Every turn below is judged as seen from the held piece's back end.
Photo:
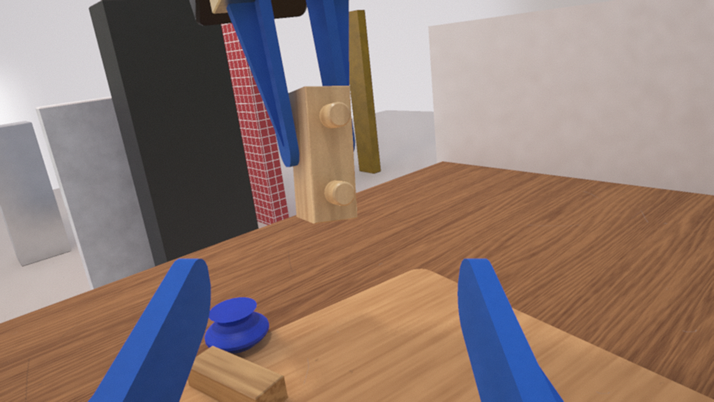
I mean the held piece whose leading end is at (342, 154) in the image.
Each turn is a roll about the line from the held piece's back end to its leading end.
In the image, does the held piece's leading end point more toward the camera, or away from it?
toward

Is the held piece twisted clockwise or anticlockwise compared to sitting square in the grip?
anticlockwise
